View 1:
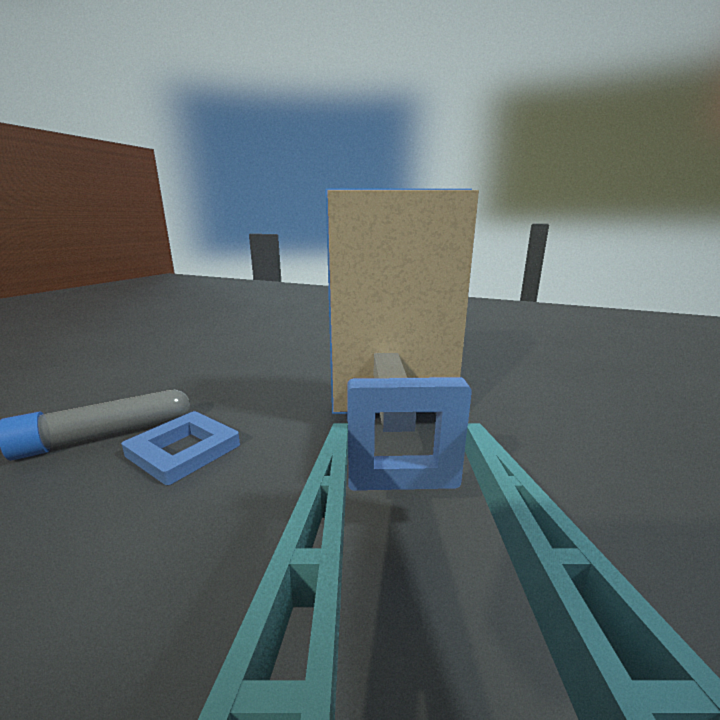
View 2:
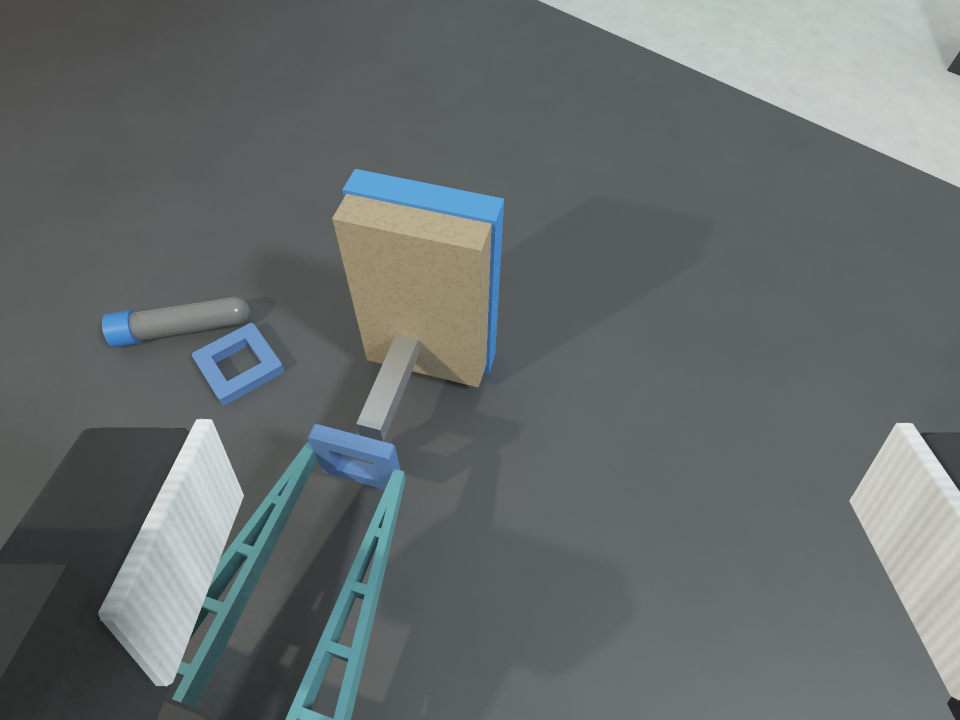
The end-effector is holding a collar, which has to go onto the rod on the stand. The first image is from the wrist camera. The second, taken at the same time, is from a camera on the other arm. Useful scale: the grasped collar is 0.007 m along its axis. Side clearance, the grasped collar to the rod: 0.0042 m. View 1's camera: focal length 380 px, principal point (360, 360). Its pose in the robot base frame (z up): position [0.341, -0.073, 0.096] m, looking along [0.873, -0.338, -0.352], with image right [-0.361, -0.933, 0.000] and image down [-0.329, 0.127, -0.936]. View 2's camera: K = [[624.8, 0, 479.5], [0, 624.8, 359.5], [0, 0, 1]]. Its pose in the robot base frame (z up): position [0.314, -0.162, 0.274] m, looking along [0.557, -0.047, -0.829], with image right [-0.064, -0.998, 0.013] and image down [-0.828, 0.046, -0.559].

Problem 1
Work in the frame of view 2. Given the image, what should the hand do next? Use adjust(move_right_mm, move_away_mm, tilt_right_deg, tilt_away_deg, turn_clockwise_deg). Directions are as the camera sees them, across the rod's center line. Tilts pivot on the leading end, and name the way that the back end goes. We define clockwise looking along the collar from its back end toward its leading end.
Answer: adjust(0.6, 1.7, 0, 0, 0)
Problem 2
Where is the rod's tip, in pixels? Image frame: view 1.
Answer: (399, 417)
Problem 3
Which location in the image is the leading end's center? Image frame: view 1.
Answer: (404, 429)
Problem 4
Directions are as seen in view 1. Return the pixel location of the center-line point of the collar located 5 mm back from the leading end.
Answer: (406, 438)
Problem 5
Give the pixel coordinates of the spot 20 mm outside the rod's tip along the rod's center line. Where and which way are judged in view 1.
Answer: (408, 452)
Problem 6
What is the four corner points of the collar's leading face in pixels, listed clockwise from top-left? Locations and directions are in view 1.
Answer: (347, 378), (465, 376), (454, 474), (348, 476)
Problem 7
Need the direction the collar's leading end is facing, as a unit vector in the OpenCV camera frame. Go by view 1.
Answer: [-0.03, -0.35, 0.94]
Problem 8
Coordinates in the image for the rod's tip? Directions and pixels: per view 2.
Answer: (370, 432)
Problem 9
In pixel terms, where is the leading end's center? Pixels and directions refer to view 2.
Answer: (360, 452)
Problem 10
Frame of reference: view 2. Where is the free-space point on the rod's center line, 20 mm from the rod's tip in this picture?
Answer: (352, 474)
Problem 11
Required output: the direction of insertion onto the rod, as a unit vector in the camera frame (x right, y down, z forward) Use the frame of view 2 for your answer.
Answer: [0.27, -0.80, 0.54]
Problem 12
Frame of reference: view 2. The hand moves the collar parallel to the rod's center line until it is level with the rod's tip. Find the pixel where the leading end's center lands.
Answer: (369, 430)
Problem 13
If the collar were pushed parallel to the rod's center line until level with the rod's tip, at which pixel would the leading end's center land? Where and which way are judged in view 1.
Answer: (399, 412)
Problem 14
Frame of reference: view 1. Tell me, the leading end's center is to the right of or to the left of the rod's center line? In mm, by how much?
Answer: 0.4 mm right
